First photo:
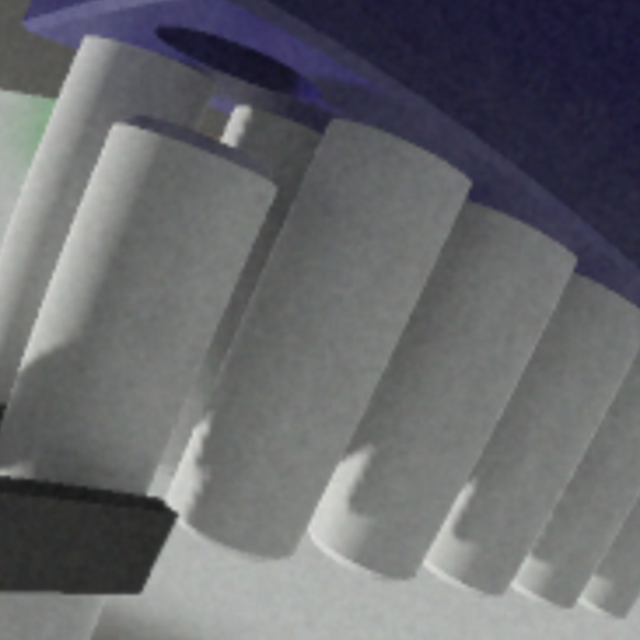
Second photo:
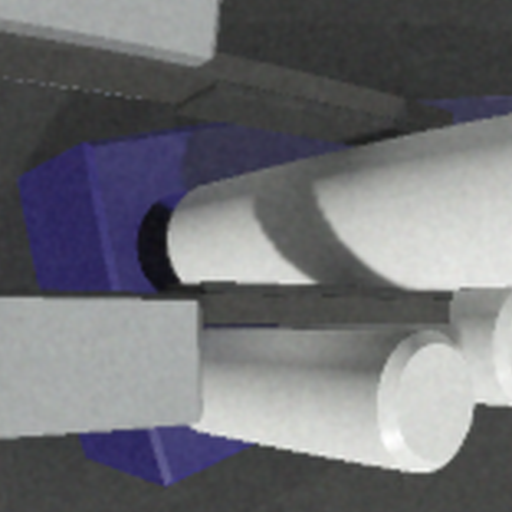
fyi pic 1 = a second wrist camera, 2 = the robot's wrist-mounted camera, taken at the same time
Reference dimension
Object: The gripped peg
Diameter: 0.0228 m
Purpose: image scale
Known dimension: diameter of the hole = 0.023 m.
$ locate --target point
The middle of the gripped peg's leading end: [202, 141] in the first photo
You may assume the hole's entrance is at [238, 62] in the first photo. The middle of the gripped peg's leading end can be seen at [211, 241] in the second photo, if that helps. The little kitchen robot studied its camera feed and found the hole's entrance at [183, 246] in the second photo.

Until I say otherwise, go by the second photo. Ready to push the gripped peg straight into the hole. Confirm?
Yes. It's lined up and straight, so guide it straight in.
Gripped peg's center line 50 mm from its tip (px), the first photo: [67, 479]
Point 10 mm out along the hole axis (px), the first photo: [207, 129]
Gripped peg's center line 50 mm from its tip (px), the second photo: [381, 217]
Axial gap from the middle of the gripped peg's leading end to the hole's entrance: 12 mm
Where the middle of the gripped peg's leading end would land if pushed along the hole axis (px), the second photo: [183, 246]
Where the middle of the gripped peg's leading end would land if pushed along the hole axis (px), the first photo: [237, 62]
